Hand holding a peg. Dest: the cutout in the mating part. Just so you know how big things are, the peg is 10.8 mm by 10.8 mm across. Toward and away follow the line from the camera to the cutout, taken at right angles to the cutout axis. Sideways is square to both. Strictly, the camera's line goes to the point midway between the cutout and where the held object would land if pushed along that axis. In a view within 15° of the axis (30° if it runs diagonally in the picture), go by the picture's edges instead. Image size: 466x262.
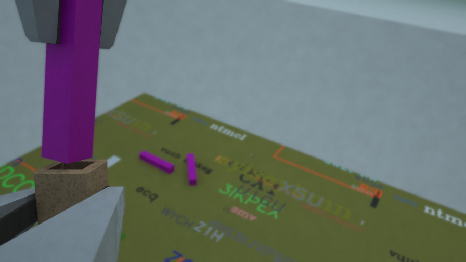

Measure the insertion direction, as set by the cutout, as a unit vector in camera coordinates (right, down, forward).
[0.00, 0.99, 0.15]
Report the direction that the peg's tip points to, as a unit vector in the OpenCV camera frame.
[-0.12, 0.98, 0.16]
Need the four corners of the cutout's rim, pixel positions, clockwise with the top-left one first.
x=47, y=169, x=64, y=161, x=95, y=161, x=82, y=169
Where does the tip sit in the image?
x=67, y=157
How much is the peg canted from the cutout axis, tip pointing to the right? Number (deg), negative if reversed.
-6.5
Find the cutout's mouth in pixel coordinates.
x=72, y=165
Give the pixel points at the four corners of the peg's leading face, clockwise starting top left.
x=41, y=157, x=67, y=151, x=92, y=157, x=67, y=163
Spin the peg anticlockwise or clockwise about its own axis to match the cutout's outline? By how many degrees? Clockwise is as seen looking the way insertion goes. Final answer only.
anticlockwise, 20.1 deg
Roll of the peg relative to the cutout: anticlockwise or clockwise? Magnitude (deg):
clockwise, 20.1 deg
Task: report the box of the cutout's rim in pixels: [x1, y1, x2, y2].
[47, 161, 95, 169]
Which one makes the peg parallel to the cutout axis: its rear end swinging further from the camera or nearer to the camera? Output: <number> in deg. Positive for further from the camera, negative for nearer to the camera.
3.6
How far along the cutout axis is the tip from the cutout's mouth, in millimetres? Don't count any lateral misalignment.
2.9 mm
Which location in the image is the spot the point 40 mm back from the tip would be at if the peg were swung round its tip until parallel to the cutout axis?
x=58, y=32
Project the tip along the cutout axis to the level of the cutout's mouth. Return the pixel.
x=68, y=165
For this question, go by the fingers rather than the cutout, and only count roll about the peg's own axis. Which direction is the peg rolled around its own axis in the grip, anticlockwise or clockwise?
anticlockwise
